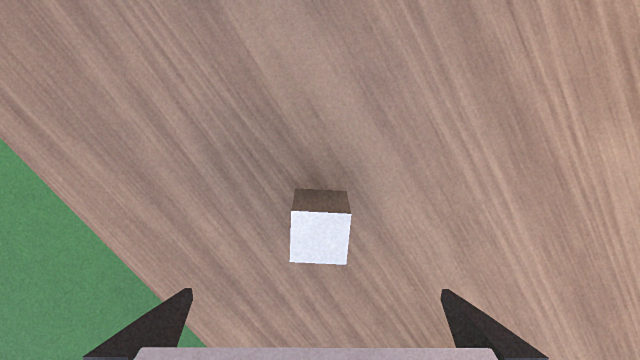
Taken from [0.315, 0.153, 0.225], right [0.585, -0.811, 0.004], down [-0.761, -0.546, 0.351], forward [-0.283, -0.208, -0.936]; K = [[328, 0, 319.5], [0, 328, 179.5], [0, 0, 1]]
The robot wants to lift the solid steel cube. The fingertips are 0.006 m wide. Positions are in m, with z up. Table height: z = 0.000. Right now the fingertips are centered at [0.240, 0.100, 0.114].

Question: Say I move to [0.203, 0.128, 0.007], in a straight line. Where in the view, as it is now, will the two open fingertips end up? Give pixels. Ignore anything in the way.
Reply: [186, 210] and [327, 211]

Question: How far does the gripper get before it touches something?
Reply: About 0.084 m
